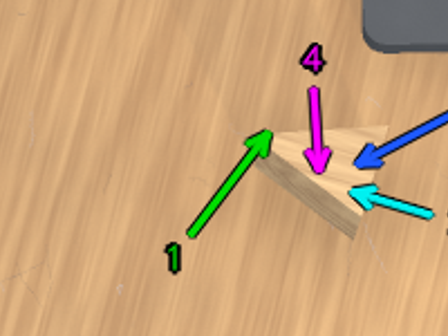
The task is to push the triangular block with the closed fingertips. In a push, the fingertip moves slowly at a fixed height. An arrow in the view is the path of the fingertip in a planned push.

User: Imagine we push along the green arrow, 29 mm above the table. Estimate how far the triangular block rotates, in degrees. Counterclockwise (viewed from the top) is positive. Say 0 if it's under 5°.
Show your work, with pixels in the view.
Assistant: The push goes from (191, 233) to (267, 134).
In the view, it goes mostly up.
The center of mass is at (331, 174). Projected to the push's height, it's at (332, 168).
The push's line passes left of the center of mass.
Pushing up, left of the center of mass, turns it clockwise.
Answer: -19
